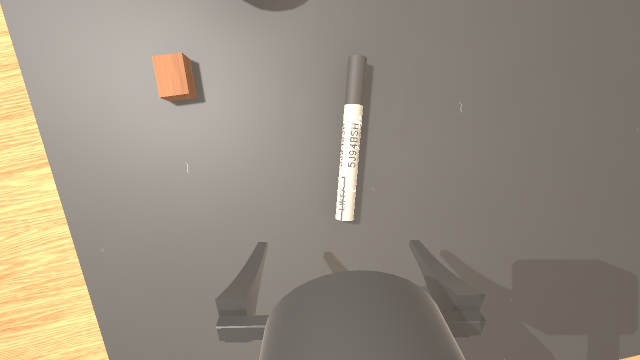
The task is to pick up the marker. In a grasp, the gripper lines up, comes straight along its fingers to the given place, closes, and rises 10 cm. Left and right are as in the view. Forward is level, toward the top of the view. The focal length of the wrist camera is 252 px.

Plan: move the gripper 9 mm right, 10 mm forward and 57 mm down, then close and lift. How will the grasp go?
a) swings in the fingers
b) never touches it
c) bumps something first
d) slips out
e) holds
e

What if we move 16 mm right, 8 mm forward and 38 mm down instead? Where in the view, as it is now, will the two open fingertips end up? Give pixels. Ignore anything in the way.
(295, 219) and (411, 218)

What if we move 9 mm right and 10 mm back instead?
(281, 258) and (422, 256)

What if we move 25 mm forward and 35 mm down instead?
(275, 199) and (393, 198)

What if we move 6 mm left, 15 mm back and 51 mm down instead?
(271, 241) and (380, 240)
